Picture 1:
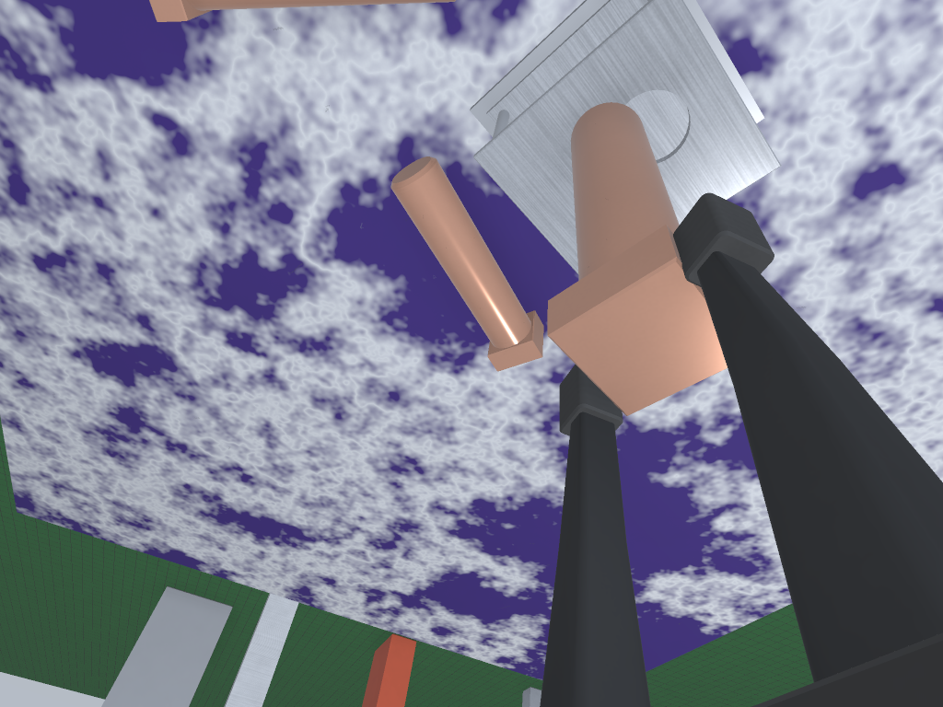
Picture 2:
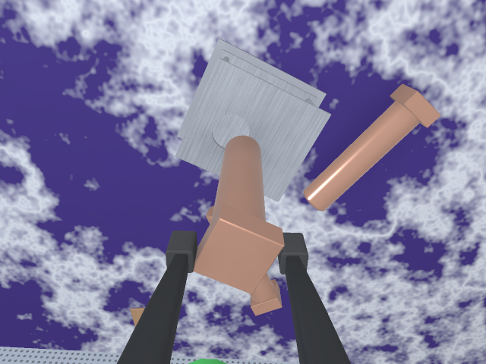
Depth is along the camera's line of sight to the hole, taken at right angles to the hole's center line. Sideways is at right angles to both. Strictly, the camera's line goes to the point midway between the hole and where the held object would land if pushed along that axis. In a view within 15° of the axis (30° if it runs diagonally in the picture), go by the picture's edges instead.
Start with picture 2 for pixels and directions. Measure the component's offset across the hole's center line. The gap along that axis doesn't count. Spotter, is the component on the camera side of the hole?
No

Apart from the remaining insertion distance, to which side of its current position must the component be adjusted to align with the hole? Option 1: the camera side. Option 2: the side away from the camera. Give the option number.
1

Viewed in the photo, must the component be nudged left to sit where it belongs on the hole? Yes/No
Yes

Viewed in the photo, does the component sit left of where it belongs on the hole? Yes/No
No

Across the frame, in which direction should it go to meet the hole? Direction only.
left
